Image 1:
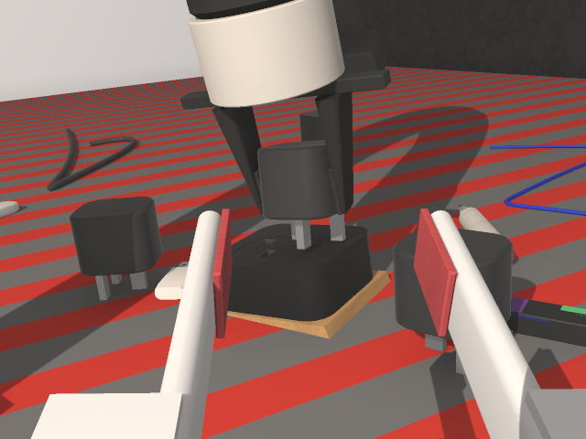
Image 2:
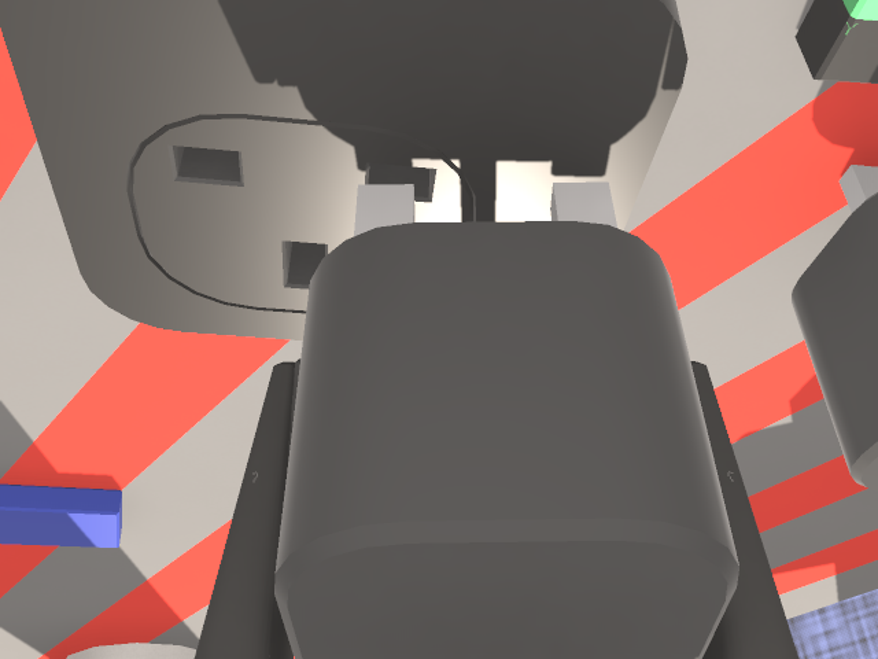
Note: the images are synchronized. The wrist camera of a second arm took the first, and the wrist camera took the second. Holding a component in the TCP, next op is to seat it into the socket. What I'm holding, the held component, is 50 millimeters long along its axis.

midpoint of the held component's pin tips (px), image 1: [310, 244]
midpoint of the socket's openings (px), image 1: [274, 248]
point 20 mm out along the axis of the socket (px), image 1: [268, 211]
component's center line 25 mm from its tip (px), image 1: [307, 194]
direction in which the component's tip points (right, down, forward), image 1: [0.08, 0.98, 0.18]
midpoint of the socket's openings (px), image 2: [304, 228]
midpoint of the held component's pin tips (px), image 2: [481, 253]
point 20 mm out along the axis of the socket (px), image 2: [287, 366]
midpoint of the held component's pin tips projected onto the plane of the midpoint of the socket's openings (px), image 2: [480, 235]
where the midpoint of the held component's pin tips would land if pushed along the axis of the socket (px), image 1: [311, 249]

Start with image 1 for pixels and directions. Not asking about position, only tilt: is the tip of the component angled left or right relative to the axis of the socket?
left

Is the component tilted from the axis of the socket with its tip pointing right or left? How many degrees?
4 deg left

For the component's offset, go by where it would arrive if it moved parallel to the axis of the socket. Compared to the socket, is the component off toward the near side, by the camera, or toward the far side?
Toward the near side, 11.4 mm.

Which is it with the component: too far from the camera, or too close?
Too close to the camera, 11.4 mm.

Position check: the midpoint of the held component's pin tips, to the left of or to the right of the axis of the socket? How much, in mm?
18.5 mm right

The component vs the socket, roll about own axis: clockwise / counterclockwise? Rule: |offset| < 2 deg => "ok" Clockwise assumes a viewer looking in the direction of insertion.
counterclockwise

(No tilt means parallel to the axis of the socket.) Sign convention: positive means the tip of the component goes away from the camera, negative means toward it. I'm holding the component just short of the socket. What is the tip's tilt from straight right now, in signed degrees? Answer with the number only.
-5

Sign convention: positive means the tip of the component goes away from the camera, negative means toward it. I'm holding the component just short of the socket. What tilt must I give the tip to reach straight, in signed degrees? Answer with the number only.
5
